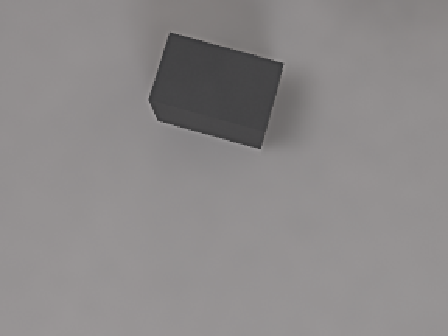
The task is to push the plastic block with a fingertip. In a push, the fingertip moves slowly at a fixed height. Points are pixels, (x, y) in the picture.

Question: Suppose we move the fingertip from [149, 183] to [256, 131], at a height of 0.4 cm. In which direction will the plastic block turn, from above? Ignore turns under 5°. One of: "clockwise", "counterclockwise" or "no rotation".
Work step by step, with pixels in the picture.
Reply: In the picture, it goes mostly right.
The center of mass is at [217, 93]. Projected to the push's height, it's at [217, 101].
The push's line passes below the center of mass.
Pushing right, below the center of mass, turns it counterclockwise.
Answer: counterclockwise
